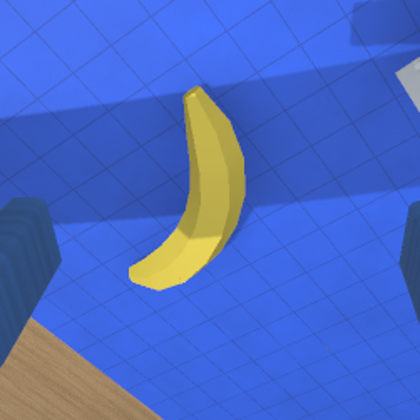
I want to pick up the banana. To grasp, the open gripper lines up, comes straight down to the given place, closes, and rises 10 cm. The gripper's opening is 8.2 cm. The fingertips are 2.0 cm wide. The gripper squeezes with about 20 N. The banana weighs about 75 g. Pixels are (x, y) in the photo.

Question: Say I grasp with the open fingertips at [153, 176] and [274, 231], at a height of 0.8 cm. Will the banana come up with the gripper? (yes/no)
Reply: yes
